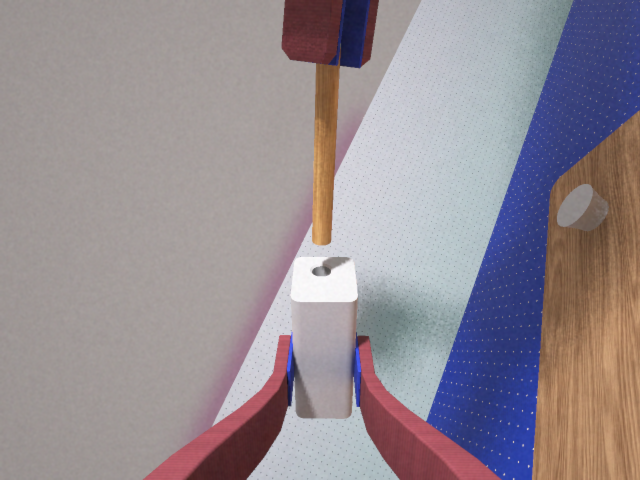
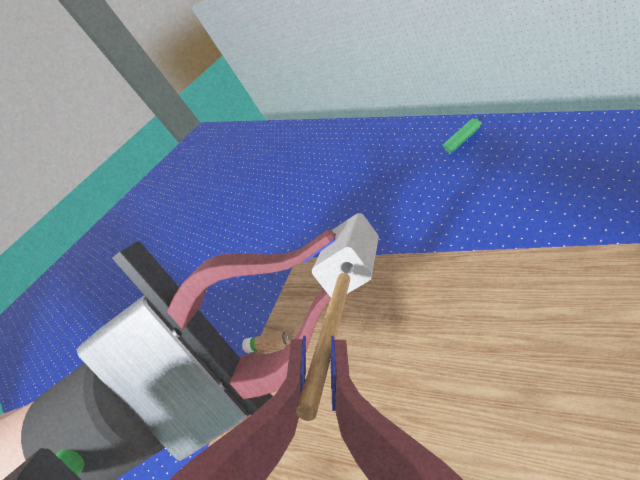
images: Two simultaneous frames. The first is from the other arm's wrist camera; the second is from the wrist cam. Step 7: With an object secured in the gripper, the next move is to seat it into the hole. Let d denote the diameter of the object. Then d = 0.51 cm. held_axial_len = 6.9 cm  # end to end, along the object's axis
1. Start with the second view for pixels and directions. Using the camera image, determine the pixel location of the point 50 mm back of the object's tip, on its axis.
(320, 363)

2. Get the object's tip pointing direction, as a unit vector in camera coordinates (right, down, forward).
[0.19, -0.38, 0.90]

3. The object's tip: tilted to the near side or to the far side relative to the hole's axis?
near side

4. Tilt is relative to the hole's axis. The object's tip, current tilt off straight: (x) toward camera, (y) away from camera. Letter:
x

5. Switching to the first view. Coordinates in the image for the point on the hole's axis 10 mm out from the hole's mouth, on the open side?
(321, 238)

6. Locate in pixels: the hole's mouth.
(321, 269)

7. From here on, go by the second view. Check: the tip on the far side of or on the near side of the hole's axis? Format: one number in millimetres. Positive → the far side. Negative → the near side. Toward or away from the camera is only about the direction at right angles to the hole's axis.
0.0

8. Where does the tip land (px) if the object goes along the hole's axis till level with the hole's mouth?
(347, 268)

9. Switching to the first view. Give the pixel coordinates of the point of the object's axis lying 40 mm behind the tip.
(327, 84)

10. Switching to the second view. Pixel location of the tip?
(344, 278)

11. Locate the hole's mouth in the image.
(347, 268)

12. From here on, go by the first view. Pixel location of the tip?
(321, 240)

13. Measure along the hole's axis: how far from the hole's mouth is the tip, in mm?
9.4 mm

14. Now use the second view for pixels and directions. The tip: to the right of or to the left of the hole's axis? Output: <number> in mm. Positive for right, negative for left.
0.0

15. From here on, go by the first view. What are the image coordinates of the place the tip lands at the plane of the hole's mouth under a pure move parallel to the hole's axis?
(321, 269)

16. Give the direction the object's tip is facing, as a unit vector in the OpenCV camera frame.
[-0.03, 0.86, 0.52]

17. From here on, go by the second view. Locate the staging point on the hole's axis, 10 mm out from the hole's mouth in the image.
(343, 279)

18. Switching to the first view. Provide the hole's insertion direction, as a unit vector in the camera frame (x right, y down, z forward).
[0.00, 0.87, 0.50]
